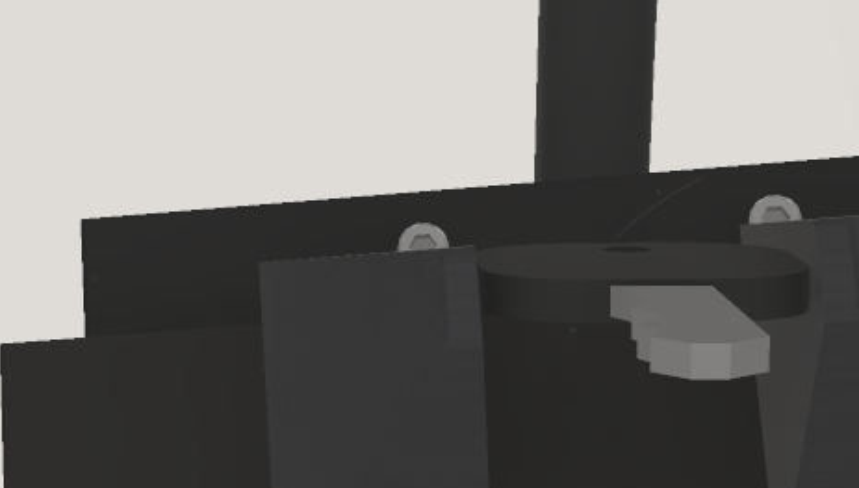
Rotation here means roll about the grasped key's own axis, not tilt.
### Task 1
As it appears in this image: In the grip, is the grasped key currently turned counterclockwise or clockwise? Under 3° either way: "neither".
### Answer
Clockwise
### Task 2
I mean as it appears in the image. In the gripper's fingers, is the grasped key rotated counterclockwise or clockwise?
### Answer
Clockwise
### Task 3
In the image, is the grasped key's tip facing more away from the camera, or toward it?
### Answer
Toward
